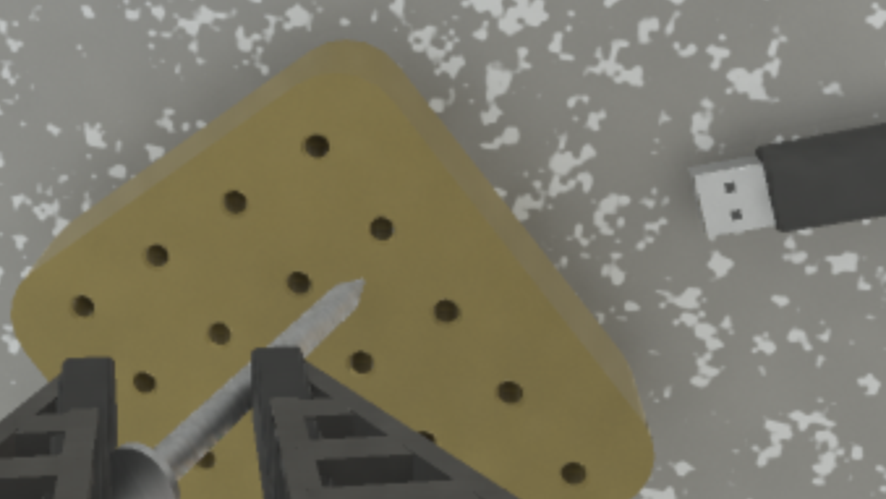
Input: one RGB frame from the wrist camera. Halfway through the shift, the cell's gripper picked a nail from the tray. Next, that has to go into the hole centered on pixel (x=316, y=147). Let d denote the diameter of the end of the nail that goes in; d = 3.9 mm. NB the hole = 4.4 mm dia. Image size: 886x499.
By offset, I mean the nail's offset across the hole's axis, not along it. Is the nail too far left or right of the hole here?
right
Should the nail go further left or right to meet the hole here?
left
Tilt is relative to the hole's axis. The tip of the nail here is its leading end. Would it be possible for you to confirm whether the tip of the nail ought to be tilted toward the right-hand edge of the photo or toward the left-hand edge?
It ought to be tilted toward the left-hand edge.
